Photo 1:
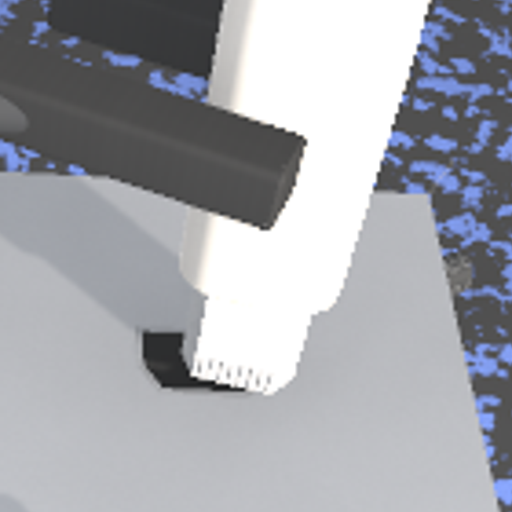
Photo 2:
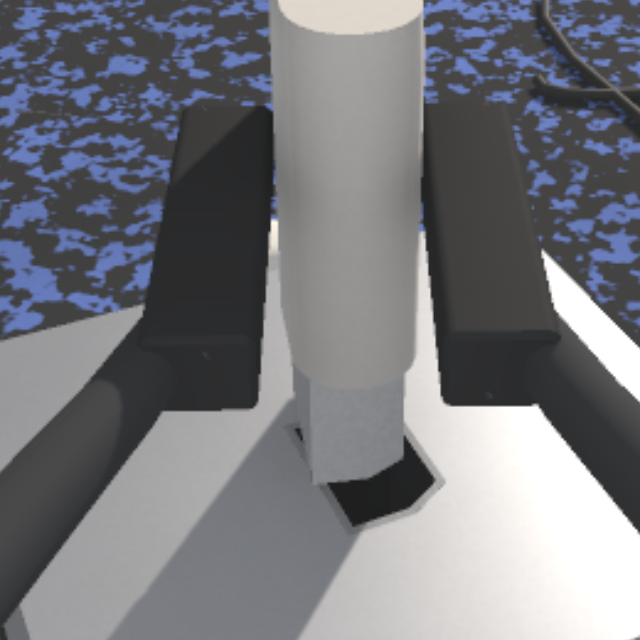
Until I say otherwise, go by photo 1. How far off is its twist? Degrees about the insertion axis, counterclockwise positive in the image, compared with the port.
-14.4

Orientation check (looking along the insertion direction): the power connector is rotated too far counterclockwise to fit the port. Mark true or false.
False

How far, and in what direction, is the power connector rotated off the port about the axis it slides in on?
14.4 degrees clockwise

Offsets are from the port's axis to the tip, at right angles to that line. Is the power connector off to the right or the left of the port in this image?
The right

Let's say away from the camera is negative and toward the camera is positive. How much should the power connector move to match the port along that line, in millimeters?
+1.3 mm
